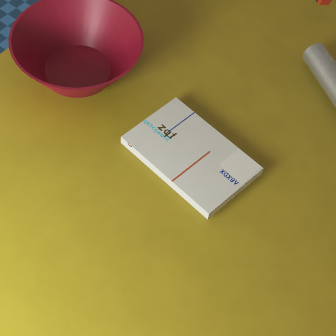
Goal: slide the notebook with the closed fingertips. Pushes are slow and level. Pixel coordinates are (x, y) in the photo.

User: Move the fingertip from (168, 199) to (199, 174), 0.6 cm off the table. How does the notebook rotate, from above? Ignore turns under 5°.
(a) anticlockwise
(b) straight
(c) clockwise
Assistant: a
